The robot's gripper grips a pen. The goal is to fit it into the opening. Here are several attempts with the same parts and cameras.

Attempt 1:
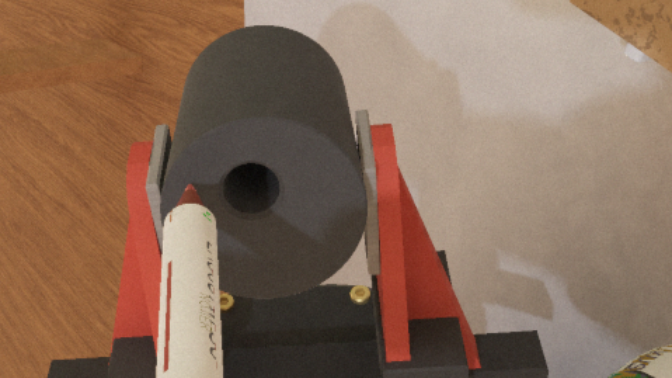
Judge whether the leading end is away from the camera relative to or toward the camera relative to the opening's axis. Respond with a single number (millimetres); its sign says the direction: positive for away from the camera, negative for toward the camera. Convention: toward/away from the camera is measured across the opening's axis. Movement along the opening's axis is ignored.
-0.4
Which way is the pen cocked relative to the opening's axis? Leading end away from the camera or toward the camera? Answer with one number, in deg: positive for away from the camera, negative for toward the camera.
0
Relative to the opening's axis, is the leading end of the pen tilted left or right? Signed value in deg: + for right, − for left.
-5
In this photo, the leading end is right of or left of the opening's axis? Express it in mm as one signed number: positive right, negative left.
-10.5
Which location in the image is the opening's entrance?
(251, 191)
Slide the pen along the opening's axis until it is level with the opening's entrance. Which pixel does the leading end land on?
(190, 183)
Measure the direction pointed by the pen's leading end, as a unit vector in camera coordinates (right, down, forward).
[-0.09, -0.33, 0.94]
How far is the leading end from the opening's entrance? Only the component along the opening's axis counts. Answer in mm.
0.8 mm

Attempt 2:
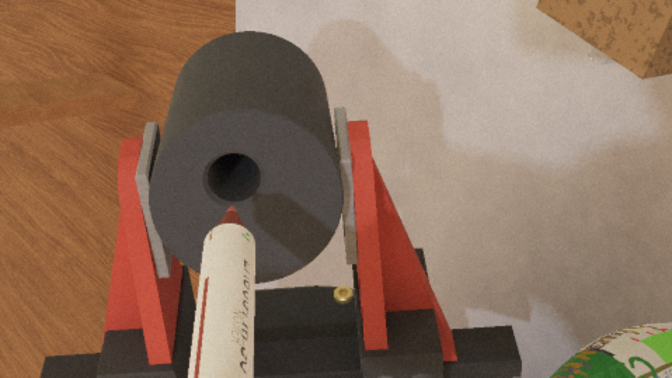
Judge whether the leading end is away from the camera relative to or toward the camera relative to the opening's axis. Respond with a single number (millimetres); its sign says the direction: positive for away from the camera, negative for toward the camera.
0.0
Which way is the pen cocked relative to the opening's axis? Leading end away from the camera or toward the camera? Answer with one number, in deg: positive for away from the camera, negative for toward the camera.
0
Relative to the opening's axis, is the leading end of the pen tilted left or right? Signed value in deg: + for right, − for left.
0
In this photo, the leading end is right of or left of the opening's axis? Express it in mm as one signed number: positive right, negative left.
0.0
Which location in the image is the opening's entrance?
(234, 179)
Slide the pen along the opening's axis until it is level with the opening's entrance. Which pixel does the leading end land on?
(234, 179)
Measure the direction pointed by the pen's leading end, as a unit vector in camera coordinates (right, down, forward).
[-0.02, -0.28, 0.96]
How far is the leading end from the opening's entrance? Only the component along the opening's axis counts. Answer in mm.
10.3 mm

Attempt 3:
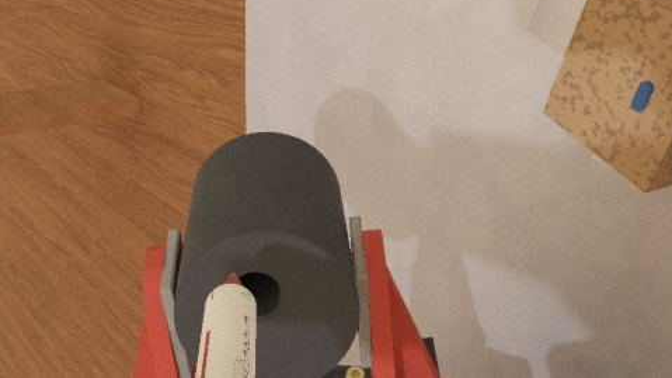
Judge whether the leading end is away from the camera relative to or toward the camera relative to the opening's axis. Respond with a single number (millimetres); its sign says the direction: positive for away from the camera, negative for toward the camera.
-12.6
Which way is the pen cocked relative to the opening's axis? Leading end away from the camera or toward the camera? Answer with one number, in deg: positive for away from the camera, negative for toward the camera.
9
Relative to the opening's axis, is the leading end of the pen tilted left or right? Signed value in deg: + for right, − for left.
0
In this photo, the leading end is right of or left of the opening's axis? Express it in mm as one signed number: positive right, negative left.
-4.2
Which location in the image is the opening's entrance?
(255, 297)
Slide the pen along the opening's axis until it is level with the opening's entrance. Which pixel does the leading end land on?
(235, 238)
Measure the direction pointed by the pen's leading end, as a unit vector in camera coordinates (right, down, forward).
[-0.02, -0.13, 0.99]
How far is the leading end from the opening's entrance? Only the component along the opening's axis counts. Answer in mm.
12.0 mm

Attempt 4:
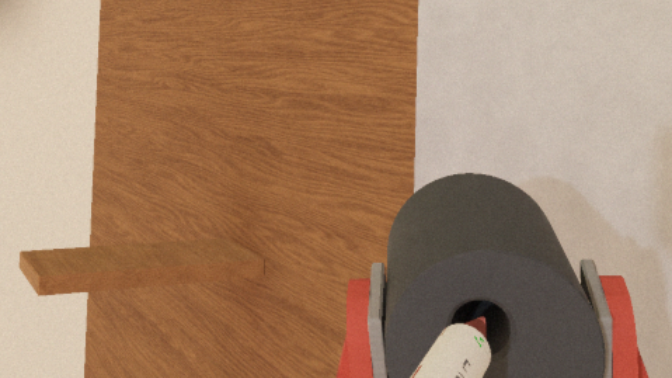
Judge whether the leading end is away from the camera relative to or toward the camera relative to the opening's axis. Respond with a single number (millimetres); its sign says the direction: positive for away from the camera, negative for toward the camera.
-2.0
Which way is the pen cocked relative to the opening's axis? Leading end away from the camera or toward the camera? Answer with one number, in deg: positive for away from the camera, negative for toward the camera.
5
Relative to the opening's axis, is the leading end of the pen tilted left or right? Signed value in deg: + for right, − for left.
18
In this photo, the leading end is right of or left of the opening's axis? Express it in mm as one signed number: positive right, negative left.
0.7
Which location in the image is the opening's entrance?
(481, 330)
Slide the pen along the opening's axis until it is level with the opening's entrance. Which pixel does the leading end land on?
(482, 318)
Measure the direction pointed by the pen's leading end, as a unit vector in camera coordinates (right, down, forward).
[0.44, -0.08, 0.89]
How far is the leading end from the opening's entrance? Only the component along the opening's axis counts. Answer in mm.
0.3 mm

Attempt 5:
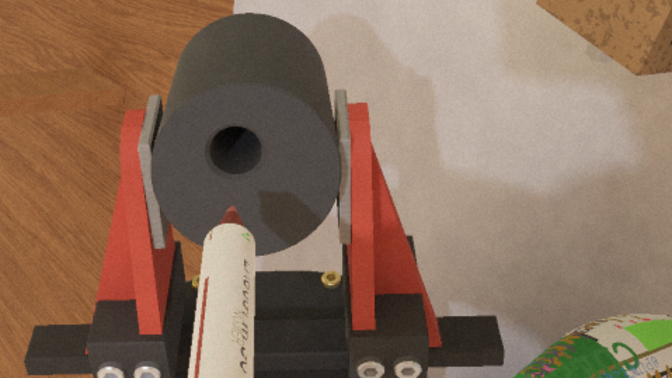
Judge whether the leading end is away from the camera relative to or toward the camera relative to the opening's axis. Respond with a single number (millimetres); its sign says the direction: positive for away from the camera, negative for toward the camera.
3.4
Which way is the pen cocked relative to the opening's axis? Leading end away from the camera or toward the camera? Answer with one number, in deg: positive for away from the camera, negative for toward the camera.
0
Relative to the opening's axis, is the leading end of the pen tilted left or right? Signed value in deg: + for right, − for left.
0
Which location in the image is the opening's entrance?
(235, 152)
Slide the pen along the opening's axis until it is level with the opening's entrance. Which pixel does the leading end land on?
(235, 169)
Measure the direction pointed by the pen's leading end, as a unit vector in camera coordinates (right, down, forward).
[-0.02, -0.28, 0.96]
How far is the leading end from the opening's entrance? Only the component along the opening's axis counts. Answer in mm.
14.8 mm

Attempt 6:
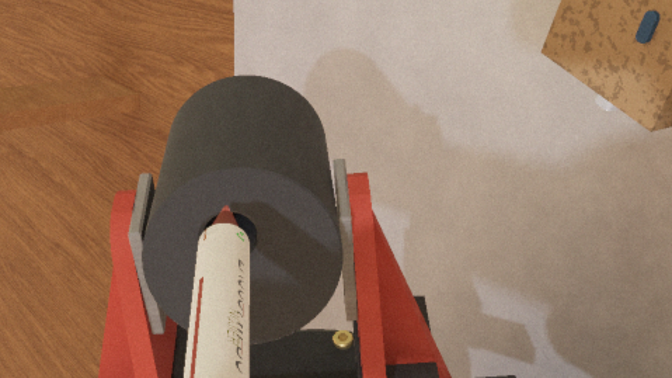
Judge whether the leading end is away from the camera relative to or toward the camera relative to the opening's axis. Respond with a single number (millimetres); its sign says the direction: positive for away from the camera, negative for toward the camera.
-7.7
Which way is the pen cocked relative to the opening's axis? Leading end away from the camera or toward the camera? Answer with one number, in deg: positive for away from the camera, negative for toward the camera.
0
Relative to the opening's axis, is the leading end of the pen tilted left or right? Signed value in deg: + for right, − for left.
-1
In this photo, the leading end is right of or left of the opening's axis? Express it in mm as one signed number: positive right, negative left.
-1.1
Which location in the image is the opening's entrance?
(230, 239)
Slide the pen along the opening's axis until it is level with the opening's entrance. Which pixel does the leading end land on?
(226, 200)
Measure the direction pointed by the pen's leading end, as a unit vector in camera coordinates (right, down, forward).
[-0.03, -0.28, 0.96]
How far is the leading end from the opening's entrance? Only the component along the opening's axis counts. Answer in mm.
2.7 mm

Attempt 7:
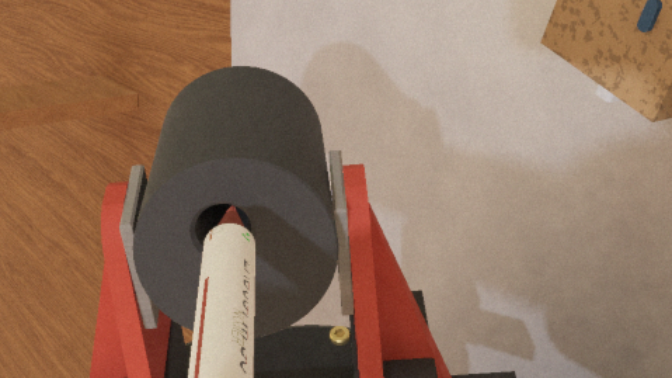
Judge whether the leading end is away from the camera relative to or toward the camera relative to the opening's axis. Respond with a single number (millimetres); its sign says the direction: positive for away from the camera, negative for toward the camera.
-4.8
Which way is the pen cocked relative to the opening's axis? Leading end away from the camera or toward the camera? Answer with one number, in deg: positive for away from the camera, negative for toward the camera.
0
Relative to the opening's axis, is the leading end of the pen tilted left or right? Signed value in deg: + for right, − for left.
0
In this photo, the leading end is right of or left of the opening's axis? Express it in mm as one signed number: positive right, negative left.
1.3
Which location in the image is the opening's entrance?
(223, 231)
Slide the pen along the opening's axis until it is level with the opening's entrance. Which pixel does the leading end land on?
(232, 207)
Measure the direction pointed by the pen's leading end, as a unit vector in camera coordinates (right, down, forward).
[-0.02, -0.28, 0.96]
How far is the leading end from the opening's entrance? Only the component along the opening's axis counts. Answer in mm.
0.1 mm

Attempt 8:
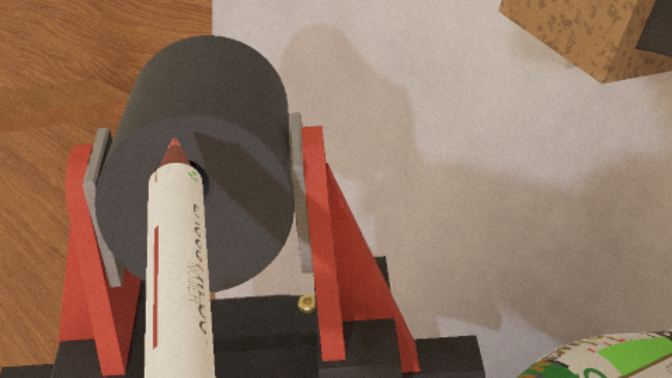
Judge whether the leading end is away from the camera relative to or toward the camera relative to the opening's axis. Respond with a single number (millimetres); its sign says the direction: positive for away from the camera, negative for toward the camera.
-12.6
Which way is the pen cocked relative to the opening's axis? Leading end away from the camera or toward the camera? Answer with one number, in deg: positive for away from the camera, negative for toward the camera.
-8
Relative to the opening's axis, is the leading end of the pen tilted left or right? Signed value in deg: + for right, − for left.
-8
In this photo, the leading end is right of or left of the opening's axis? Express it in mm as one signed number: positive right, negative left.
-2.9
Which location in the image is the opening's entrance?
(182, 186)
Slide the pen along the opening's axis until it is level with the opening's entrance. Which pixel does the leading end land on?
(179, 120)
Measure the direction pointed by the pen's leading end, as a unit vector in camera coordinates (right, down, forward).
[-0.12, -0.43, 0.90]
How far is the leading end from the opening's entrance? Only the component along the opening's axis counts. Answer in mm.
8.2 mm
